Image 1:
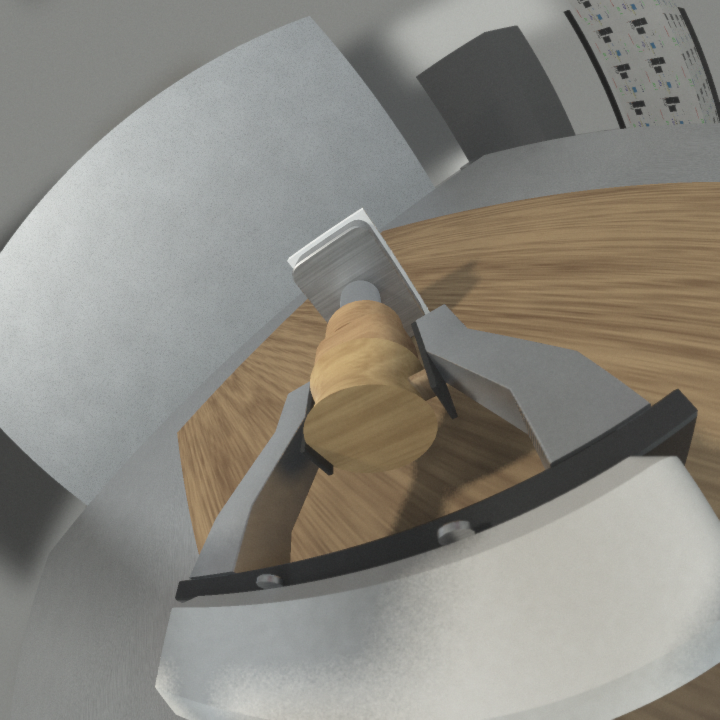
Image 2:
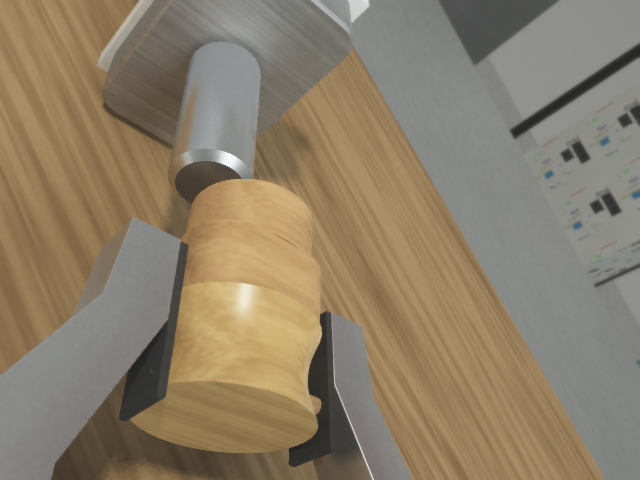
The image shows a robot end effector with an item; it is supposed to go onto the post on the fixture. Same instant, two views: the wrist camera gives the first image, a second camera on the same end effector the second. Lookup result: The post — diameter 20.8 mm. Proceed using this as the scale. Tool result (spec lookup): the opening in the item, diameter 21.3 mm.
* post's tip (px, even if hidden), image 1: (362, 343)
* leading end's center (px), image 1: (364, 334)
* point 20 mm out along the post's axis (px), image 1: (364, 371)
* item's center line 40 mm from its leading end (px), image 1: (369, 416)
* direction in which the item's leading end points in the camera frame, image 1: [-0.02, -0.60, 0.80]
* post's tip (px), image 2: (210, 186)
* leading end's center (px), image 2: (252, 220)
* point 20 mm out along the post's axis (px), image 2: (201, 250)
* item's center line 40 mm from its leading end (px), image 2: (228, 386)
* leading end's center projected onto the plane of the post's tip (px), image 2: (255, 178)
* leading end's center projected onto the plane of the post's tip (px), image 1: (363, 317)
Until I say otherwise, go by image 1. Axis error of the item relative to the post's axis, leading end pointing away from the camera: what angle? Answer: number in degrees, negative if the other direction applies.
-4
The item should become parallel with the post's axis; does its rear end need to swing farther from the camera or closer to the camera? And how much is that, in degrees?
closer, 4 deg
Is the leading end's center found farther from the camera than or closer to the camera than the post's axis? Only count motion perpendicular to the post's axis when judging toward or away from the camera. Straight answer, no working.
closer
